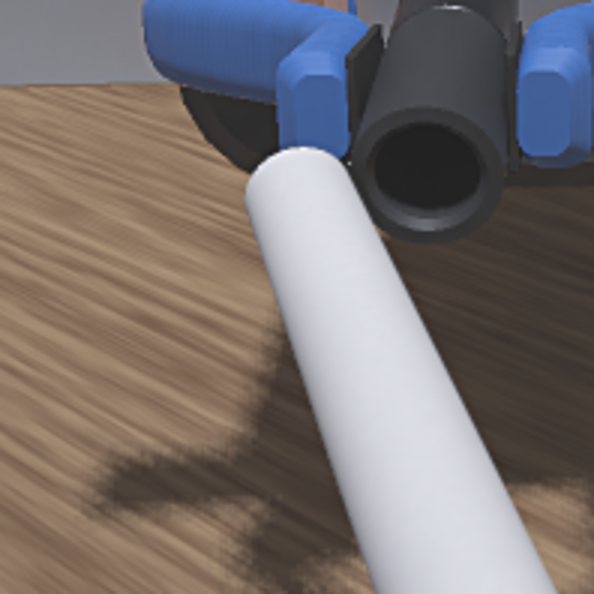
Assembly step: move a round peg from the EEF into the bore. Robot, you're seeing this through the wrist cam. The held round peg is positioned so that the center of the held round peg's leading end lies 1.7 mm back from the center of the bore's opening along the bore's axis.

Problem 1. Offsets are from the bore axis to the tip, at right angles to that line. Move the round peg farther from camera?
No
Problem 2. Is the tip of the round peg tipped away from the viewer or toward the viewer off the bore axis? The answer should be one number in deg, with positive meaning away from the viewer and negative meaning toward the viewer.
+7
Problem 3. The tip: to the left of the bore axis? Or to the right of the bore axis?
Left
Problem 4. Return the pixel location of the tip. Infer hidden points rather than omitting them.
(296, 189)
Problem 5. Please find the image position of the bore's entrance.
(426, 177)
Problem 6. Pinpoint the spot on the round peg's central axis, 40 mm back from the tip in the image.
(443, 543)
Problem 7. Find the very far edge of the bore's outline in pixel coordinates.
(412, 221)
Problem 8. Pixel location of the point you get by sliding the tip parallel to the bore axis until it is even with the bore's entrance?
(300, 178)
